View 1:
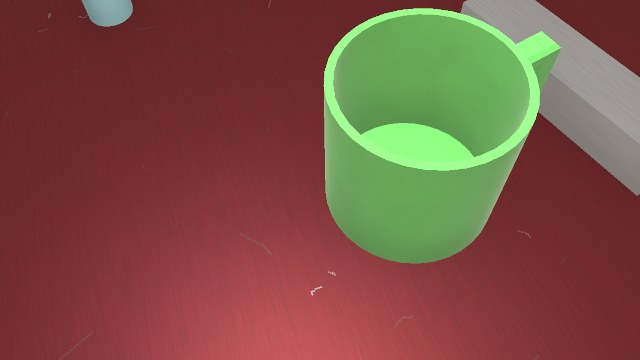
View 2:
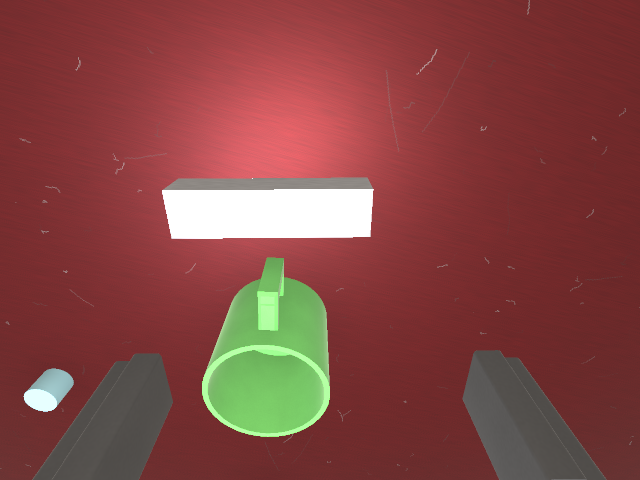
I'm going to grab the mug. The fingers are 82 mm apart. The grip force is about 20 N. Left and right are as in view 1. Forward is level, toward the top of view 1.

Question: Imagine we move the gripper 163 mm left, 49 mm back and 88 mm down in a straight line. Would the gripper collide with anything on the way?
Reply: No.
